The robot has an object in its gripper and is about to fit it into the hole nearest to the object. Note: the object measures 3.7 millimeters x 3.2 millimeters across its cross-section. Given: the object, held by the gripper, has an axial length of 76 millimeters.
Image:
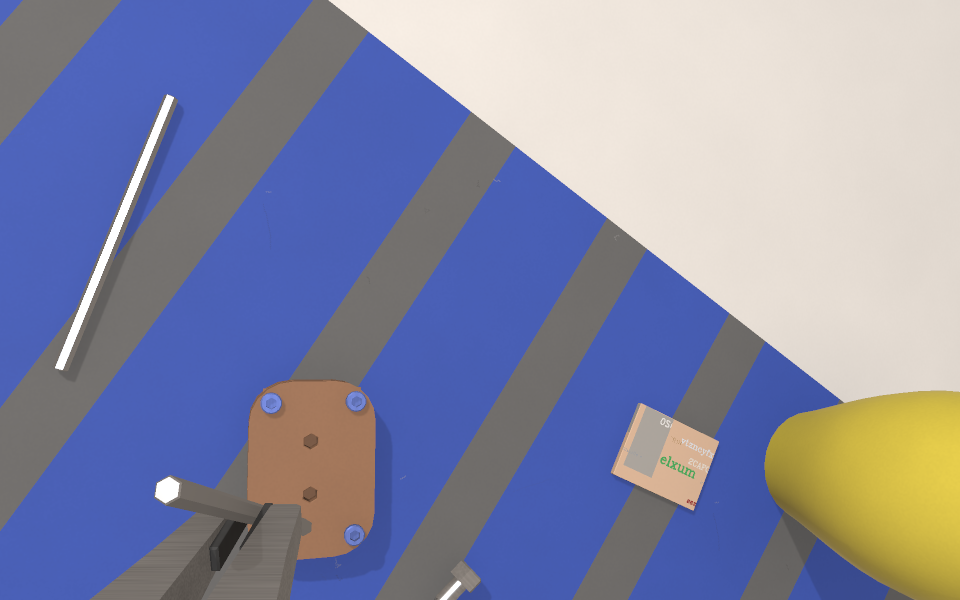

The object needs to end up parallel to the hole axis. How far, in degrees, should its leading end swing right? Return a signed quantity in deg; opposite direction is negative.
-17
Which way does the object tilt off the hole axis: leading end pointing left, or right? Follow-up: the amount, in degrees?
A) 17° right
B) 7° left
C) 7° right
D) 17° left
A
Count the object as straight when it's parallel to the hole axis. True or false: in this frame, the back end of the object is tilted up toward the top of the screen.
True
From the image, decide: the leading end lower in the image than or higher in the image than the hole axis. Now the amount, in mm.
higher, 0.8 mm
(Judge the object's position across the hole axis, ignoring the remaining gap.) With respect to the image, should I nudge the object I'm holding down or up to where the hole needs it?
down
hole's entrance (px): [310, 494]
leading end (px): [304, 527]
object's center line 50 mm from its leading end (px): [233, 507]
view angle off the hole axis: 13°
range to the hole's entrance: 21.0 cm
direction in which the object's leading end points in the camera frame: [0.00, 0.35, 0.94]
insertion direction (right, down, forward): [-0.31, 0.04, 0.95]
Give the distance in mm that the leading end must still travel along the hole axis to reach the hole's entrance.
Hard to tell from nearly end-on: roughly 19 to 41 mm. A side view would settle it.
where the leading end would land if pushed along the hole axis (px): [292, 493]
